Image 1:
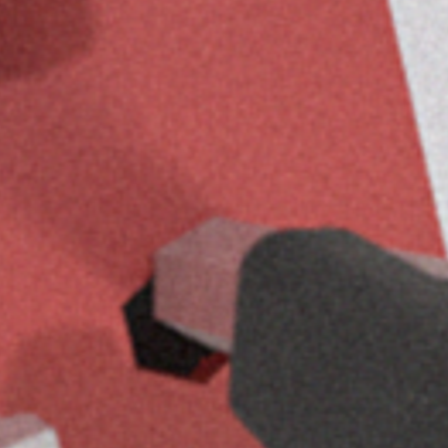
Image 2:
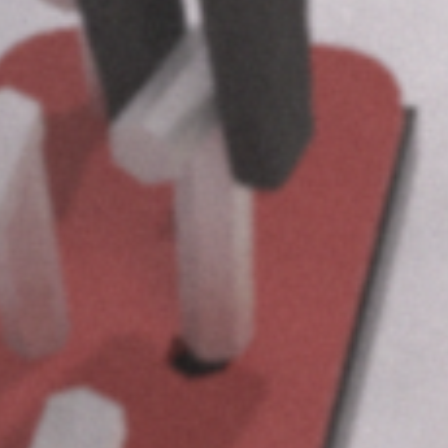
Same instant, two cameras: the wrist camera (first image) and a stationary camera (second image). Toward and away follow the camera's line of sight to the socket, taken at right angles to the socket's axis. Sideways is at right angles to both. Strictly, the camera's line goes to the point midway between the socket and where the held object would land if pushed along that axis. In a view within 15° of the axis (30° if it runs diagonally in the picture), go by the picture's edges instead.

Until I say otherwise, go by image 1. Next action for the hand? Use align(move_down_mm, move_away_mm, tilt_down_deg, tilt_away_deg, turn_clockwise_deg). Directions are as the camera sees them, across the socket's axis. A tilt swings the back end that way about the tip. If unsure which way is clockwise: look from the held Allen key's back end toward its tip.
align(2.8, 0.0, 3, -1, -14)
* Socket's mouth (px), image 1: [187, 321]
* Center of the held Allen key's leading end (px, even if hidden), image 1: [210, 281]
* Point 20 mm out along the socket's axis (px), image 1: [305, 375]
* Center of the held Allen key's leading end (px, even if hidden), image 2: [217, 340]
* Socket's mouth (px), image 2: [198, 353]
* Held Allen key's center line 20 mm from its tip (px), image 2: [213, 213]
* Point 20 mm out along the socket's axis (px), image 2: [184, 229]
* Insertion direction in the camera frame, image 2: [0.19, 0.70, 0.69]
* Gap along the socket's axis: 0.0003 m
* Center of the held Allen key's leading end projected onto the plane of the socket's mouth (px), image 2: [217, 341]
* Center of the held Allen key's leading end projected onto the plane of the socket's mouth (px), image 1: [209, 280]
